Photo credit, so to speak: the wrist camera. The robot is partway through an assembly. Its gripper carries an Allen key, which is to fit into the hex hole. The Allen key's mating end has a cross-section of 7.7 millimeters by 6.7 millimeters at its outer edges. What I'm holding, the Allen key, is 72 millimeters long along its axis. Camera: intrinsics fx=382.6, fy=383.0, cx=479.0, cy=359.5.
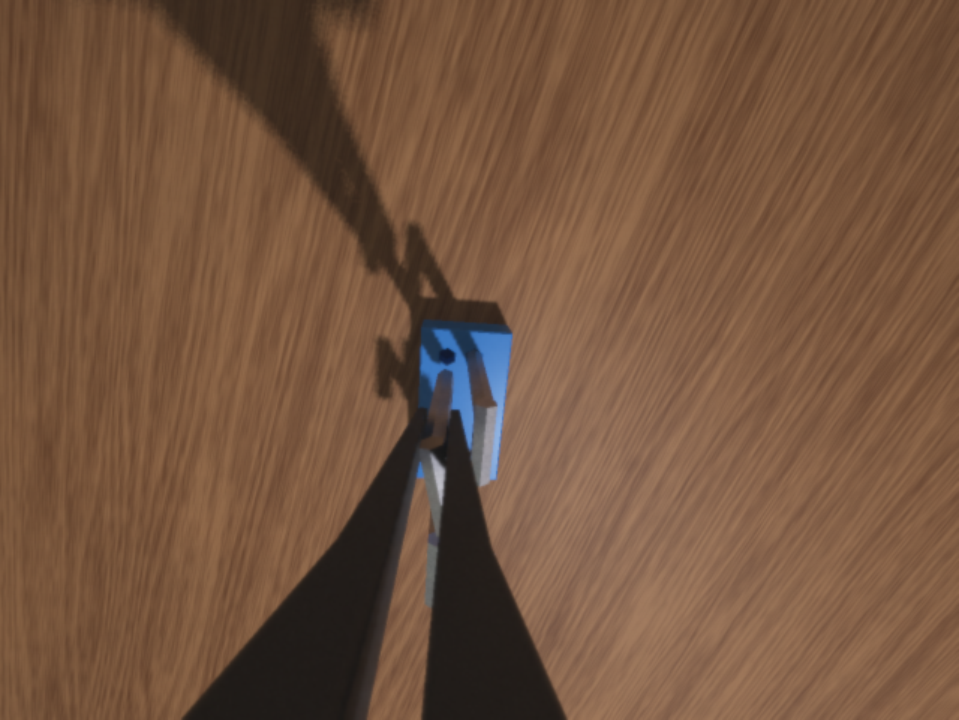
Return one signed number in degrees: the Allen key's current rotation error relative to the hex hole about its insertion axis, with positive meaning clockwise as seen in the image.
-13
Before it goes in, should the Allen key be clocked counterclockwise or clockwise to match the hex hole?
clockwise
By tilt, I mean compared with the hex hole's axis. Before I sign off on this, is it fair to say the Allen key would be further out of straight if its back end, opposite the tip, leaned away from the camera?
No
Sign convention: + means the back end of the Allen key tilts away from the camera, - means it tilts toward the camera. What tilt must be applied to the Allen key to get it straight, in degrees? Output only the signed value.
+2
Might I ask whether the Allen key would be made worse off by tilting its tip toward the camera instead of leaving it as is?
No
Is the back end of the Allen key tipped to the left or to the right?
left
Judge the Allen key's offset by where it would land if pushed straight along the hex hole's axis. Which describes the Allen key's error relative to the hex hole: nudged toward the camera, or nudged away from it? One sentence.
It's nudged away from the camera.
